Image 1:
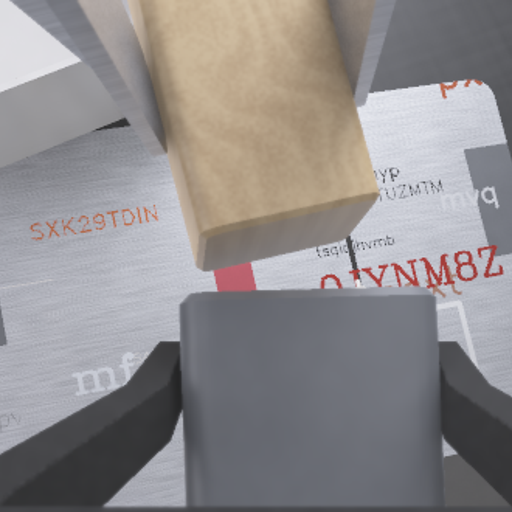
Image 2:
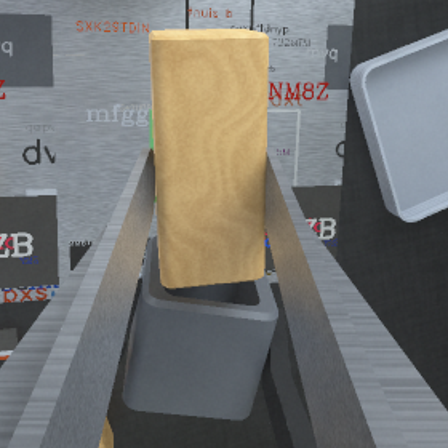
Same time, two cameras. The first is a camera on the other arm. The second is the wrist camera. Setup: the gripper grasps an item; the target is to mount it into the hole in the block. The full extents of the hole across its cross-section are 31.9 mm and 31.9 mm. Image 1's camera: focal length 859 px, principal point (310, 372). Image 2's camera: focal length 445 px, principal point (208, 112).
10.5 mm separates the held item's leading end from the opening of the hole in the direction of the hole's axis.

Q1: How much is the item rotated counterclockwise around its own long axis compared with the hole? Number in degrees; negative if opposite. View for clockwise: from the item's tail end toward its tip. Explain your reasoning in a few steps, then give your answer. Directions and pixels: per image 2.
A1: Across its tip, its midline runs from (162, 261) to (251, 253)
Matched to the hole, that would run from (162, 260) to (251, 255)
So it's rolled about 4° counterclockwise
Answer: 4
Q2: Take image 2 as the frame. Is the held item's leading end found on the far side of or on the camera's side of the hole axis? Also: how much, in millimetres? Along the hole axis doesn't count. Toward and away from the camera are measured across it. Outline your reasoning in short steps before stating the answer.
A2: Image 2: tip at (207, 257), hole at (209, 270)
Image 1: tip at (283, 238), hole at (302, 302)
Let g be the gap along the axis, d the offset away from image 2's camera, and s the offset to the right in image 2
s ≈ -1.8 mm
In image 2 it looks 3.7 mm out along the axis: 0.84 g + 0.54 d = 3.7
In image 1 it looks 11.5 mm out along the axis: 0.99 g - 0.12 d + 0.01 s = 11.5
Solving: g = 10.5 mm, d = -9.5 mm
Answer: Camera's side, 9.5 mm
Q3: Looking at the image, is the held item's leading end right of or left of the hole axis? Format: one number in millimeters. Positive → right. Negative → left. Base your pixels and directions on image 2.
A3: -1.8
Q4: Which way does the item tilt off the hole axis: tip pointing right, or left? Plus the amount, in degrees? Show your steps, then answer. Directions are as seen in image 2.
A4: Tip at (207, 257)
50 mm back along its center line: (205, 107)
If it were straight, that would be at (241, 111)
The difference has a component of 36.2 px left
At about 3.34 px/mm, that's 36.2 / 3.34 = 10.8 mm
Its tail end leans asin(10.8 / 50) = 12° that way, so its tip points right
Answer: Right, 12 degrees
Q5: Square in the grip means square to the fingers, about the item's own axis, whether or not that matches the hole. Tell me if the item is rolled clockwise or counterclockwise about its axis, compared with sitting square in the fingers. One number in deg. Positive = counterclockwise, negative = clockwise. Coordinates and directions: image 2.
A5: 8
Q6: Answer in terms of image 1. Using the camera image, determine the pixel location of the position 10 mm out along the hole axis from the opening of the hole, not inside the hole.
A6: (300, 250)
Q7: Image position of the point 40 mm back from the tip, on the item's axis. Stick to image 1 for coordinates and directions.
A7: (228, 28)
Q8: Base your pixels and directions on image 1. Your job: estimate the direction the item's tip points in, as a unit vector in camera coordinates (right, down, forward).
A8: [0.25, 0.97, -0.05]
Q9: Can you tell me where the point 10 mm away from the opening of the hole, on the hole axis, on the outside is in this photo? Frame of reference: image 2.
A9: (215, 245)
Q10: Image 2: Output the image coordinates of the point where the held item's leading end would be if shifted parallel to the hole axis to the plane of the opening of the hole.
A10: (200, 285)
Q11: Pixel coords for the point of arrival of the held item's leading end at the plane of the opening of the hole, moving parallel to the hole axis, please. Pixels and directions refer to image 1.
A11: (285, 296)
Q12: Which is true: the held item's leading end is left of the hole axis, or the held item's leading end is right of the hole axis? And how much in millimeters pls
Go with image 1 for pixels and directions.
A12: Left, 3.1 mm
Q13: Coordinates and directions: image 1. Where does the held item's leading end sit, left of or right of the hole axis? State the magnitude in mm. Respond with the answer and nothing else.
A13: Left, 3.1 mm
